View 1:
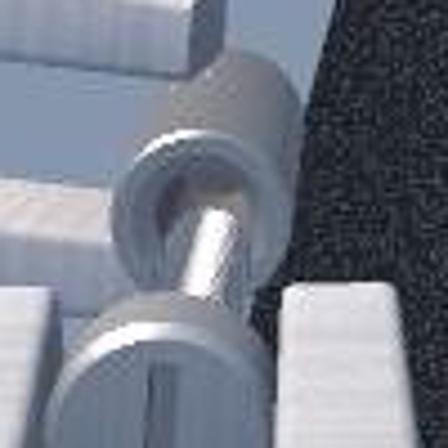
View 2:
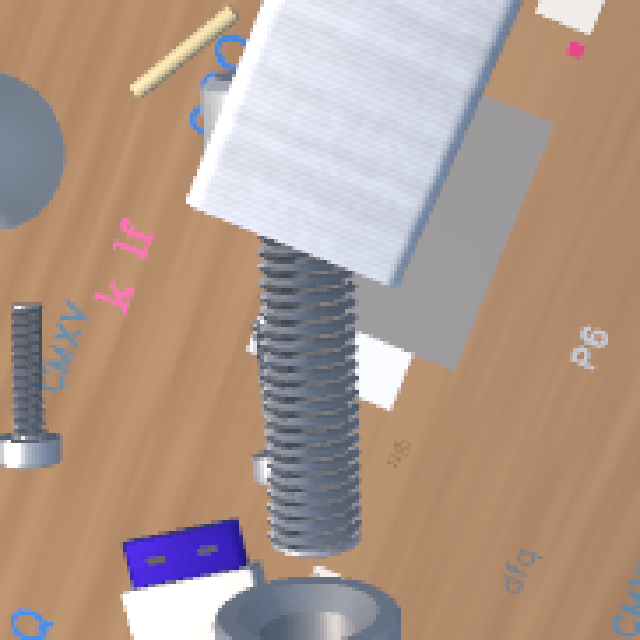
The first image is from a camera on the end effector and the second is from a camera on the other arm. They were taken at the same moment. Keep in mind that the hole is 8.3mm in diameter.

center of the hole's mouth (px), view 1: [200, 222]
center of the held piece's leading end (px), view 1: [209, 253]
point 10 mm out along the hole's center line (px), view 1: [189, 258]
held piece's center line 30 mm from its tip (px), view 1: [173, 391]
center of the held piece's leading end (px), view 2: [315, 540]
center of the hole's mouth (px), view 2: [307, 612]
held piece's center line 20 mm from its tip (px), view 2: [308, 310]
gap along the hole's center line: 6.0 mm
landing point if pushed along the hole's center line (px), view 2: [317, 605]
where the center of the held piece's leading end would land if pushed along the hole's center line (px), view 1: [214, 231]
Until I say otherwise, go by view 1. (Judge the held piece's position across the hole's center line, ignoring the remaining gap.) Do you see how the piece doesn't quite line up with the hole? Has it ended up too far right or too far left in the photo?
It's ended up too far right.
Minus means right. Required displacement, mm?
1.4 mm
